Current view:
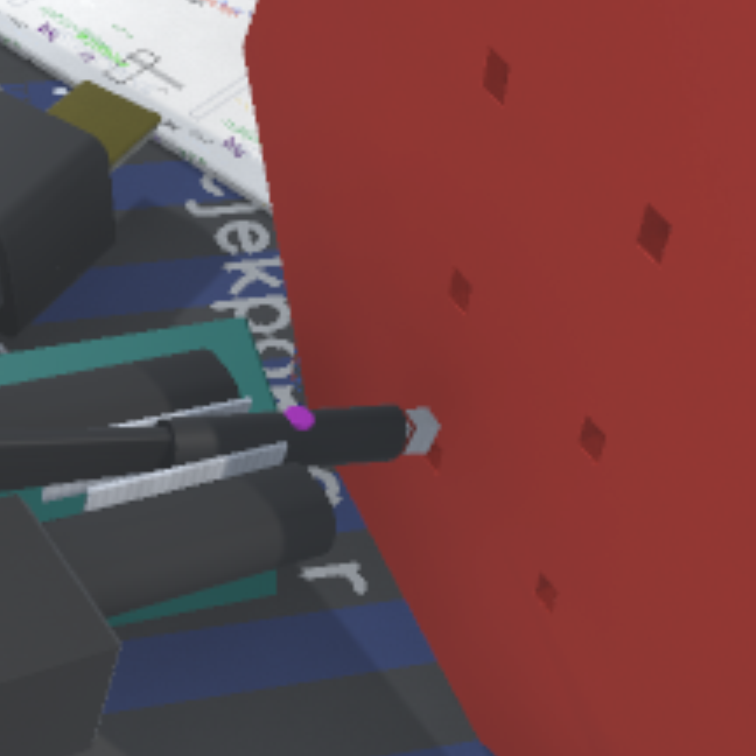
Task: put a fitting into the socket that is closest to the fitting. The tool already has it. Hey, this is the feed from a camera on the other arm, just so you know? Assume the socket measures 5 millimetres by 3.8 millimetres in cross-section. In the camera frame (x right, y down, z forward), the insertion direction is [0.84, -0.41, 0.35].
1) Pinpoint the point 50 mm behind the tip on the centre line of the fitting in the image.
(81, 455)
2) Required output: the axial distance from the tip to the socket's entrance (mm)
1.7 mm
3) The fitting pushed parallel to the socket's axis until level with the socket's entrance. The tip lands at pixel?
(438, 425)
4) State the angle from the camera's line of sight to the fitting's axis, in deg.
53°
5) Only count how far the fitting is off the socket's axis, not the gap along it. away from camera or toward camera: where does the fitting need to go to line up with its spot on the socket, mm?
away from camera, 5.3 mm
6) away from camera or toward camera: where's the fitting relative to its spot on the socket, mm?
toward camera, 5.3 mm
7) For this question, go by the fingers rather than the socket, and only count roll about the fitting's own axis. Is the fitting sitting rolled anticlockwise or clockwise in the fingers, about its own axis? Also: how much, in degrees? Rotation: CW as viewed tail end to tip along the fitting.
Can't tell exactly from this view: probably between 17° clockwise and 29° anticlockwise. I'd look again from closer, or from another side.
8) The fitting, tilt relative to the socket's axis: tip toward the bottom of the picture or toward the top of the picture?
down
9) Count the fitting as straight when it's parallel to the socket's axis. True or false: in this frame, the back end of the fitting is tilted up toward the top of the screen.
True
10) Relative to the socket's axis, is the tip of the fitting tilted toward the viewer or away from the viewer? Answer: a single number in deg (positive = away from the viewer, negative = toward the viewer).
13
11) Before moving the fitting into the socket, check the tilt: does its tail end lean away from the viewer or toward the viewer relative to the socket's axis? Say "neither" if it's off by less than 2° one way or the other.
toward
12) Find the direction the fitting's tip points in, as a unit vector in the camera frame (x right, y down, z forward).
[0.82, -0.13, 0.56]
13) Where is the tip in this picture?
(427, 430)
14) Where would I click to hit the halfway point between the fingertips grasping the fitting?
(259, 449)
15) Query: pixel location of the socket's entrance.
(432, 453)
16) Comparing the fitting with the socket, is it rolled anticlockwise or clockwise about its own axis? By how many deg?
Can't tell exactly from this view: somewhere between 40° clockwise and 6° anticlockwise. A closer look or another angle would help.
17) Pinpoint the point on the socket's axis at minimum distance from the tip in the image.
(421, 458)
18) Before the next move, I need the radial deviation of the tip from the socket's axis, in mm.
6.1 mm
